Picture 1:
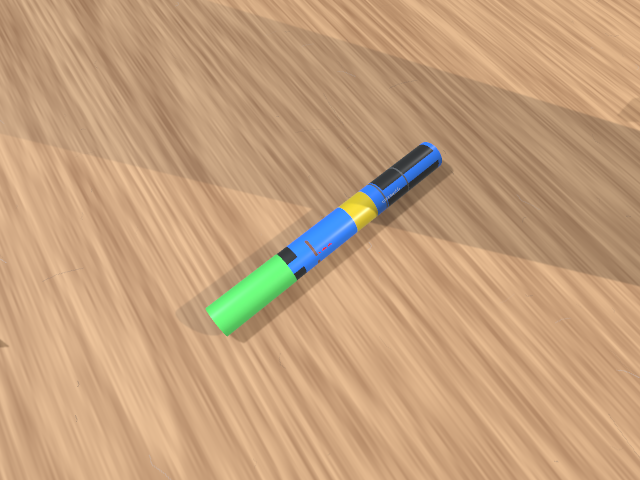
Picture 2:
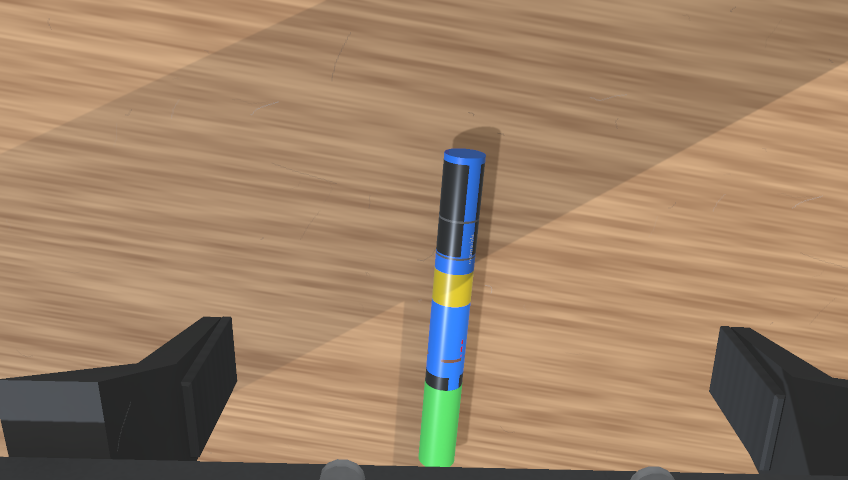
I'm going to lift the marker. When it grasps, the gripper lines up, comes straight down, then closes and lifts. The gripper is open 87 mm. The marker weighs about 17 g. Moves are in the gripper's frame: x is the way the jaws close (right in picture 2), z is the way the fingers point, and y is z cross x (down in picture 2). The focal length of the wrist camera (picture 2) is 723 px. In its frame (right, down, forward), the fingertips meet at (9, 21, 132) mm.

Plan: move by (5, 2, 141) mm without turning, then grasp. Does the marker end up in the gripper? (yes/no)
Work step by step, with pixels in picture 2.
Open fingertips: (352, 167) and (591, 171)
Their height above the table: 22 mm
Way in: clear.
Between the pads: nothing. They close 6 mm short of it.
Answer: no

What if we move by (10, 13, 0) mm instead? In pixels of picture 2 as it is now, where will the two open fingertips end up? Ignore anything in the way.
(293, 412) and (756, 422)

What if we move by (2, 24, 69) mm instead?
(313, 305) and (620, 311)

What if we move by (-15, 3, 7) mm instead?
(167, 342) and (620, 351)
